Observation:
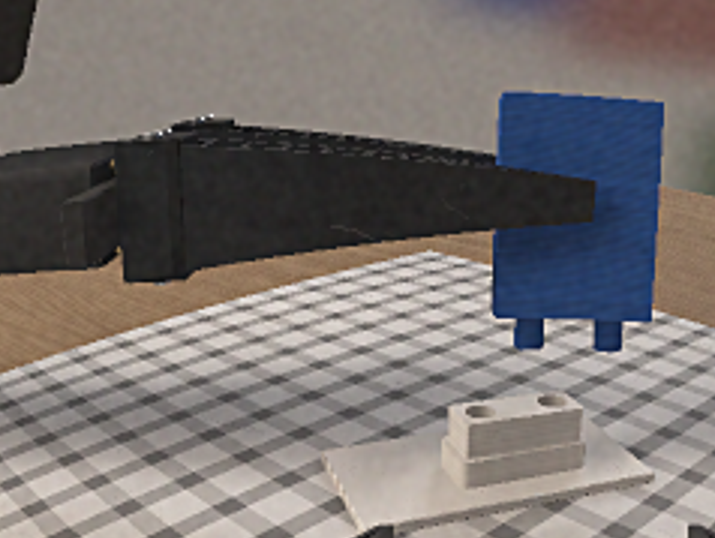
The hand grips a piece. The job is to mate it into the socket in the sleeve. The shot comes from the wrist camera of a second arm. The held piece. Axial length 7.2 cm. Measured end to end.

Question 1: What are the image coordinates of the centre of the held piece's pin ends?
(567, 349)
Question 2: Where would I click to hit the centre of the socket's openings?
(516, 406)
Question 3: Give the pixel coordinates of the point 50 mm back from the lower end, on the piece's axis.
(576, 176)
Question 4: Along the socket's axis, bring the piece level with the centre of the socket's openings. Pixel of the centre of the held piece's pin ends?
(563, 399)
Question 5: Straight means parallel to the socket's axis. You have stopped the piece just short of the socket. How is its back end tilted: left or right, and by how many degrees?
Left, 2°
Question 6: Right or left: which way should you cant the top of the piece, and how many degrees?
Right, 2 degrees
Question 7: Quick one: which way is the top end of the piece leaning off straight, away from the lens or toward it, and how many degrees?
Away from the lens, 10°
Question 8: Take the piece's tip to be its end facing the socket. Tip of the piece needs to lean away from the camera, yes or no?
Yes
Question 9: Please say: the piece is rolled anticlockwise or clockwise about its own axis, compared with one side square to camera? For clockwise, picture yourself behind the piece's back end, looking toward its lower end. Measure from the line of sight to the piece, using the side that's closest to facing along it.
Anticlockwise
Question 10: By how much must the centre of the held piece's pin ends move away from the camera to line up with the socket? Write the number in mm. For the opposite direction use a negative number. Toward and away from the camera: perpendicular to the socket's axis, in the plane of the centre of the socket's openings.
-7.9
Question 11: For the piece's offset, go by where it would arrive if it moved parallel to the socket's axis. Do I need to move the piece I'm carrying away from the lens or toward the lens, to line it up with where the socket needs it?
I need to move it toward the lens.
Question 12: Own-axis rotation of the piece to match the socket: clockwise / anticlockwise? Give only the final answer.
Anticlockwise
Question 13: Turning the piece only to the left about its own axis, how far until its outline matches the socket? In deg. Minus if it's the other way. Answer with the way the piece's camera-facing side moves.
-21
